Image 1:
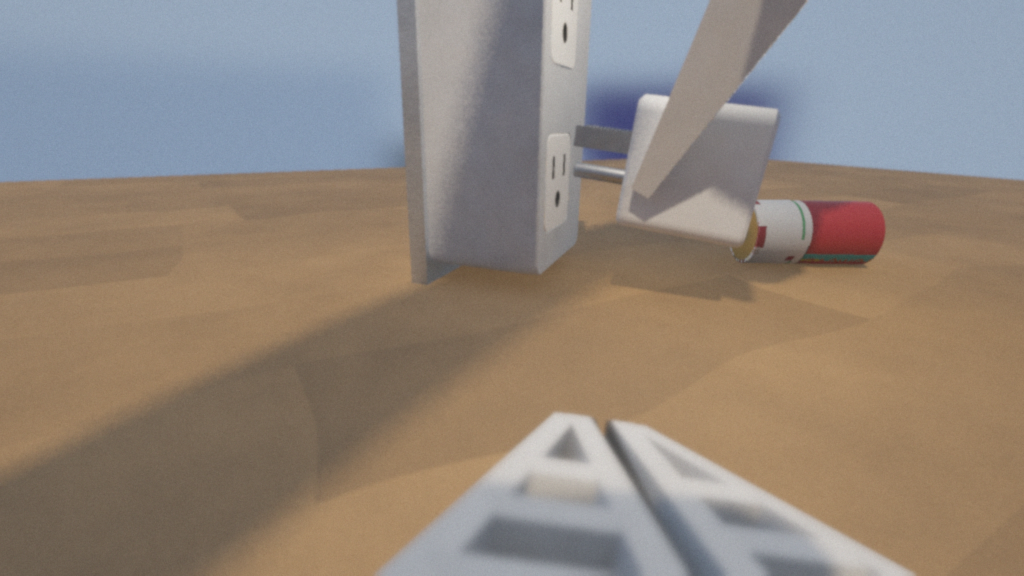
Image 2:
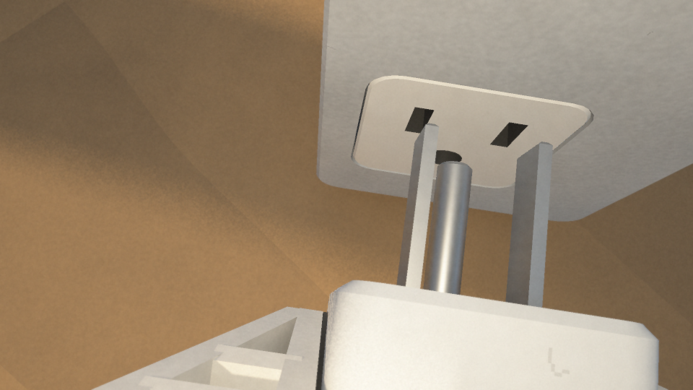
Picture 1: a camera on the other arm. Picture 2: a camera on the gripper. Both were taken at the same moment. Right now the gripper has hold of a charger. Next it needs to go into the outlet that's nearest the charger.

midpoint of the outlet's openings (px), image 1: (558, 181)
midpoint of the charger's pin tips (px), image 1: (577, 151)
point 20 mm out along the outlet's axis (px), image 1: (617, 185)
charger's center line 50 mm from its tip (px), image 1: (739, 176)
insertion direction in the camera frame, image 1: [-0.93, -0.13, 0.34]
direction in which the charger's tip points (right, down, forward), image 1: [-0.92, -0.23, 0.31]
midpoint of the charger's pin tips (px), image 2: (467, 153)
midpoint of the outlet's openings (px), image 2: (453, 143)
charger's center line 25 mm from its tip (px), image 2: (446, 359)
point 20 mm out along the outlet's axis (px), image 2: (442, 275)
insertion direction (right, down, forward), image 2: [0.14, -0.94, 0.31]
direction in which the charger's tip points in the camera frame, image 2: [0.15, -0.97, 0.21]
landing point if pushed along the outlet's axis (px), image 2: (470, 110)
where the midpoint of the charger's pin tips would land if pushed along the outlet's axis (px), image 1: (559, 150)
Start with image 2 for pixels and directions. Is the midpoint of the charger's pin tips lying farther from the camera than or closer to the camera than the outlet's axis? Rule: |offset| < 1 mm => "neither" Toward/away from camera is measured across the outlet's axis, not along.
closer
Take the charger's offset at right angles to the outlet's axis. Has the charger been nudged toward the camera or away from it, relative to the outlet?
Toward it
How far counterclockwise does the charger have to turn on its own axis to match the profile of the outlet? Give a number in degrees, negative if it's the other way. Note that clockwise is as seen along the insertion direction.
-0.1
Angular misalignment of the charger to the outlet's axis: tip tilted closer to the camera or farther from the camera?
closer
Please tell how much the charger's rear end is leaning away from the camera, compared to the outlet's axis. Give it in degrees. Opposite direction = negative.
5.9
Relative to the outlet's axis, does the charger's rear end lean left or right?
left
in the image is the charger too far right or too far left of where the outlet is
too far right
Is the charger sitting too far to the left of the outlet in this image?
No
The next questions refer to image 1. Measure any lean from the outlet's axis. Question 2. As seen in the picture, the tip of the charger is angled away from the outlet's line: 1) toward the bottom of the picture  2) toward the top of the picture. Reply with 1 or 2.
2
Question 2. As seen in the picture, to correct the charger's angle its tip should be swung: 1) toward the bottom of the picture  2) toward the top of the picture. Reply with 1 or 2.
1
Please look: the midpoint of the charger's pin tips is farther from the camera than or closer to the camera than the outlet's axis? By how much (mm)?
closer, 1.6 mm
